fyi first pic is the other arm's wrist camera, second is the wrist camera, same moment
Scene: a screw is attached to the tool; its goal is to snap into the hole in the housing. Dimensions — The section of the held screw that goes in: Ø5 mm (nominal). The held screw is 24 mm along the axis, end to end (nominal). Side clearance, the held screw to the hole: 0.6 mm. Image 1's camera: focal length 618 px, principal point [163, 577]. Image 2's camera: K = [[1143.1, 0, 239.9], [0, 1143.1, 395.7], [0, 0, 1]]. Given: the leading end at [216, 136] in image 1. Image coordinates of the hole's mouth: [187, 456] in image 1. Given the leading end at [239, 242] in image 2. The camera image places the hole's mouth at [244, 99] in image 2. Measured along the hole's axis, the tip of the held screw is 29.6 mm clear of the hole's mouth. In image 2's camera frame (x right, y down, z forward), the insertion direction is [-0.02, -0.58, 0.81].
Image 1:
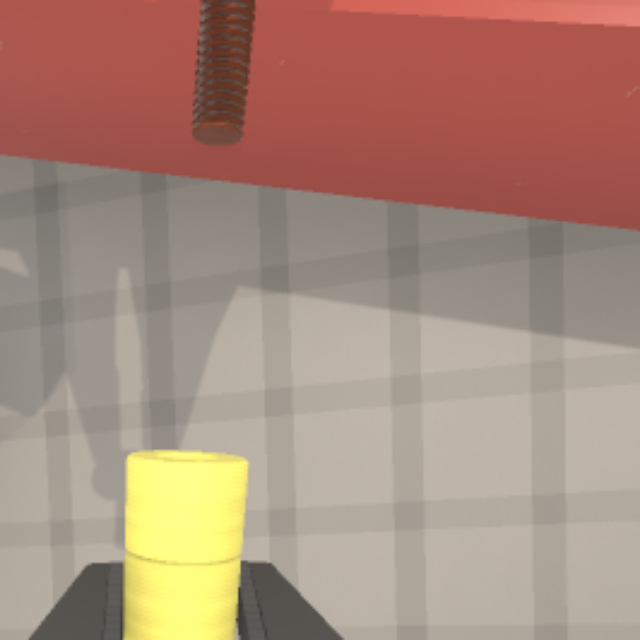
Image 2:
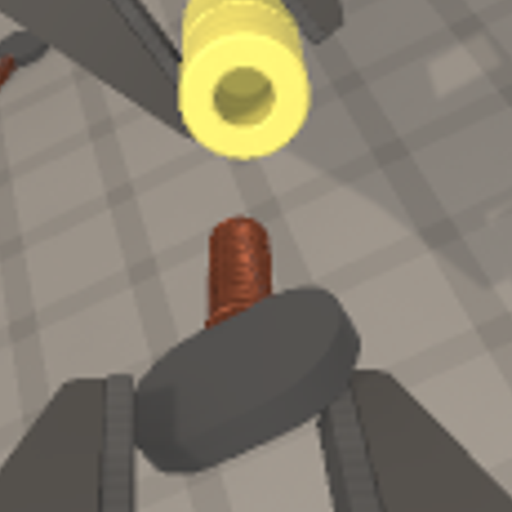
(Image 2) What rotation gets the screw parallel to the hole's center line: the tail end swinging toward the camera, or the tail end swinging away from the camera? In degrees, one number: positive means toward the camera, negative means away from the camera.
1

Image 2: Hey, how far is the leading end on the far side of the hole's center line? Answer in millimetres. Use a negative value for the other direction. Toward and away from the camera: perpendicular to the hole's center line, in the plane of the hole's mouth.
0

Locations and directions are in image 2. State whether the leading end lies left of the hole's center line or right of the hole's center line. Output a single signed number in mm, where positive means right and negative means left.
-1

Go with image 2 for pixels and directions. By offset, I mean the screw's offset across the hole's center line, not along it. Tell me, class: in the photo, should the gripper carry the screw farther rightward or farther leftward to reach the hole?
It should carry it farther rightward.
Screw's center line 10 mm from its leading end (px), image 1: [227, 6]
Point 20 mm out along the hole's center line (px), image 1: [198, 250]
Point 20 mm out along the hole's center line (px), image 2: [251, 186]
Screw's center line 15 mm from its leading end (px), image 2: [240, 350]
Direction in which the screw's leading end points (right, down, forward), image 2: [0.00, -0.61, 0.80]
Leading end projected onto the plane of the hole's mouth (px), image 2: [232, 103]
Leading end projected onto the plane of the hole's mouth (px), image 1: [198, 457]
